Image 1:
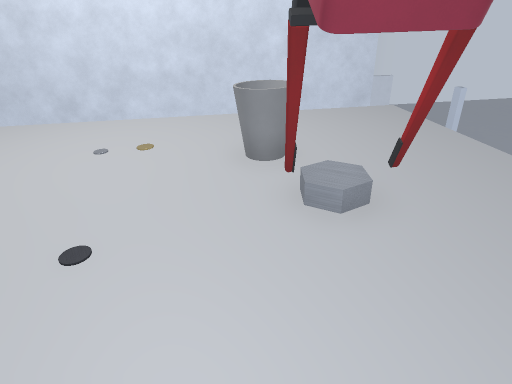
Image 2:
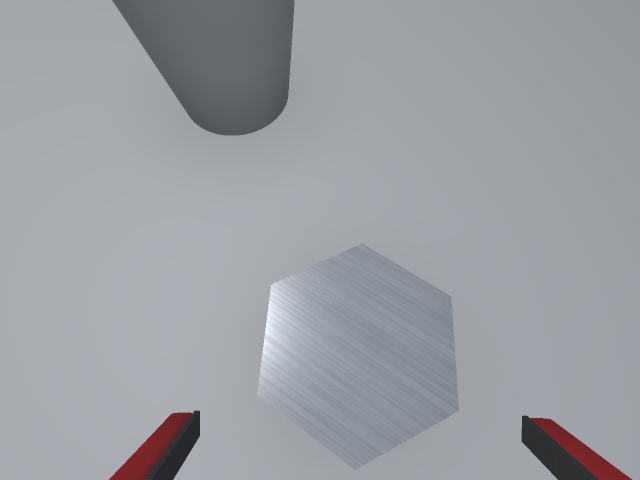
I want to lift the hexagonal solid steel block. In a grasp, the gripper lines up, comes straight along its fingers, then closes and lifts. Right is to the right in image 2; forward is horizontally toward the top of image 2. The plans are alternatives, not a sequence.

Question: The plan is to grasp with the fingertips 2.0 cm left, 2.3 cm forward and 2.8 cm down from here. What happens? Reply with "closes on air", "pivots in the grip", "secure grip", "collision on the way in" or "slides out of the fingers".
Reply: collision on the way in

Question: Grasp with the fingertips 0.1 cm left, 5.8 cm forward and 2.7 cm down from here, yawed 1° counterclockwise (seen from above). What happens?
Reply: It slips out as the fingers close.

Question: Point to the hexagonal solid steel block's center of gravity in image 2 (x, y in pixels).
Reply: (356, 349)
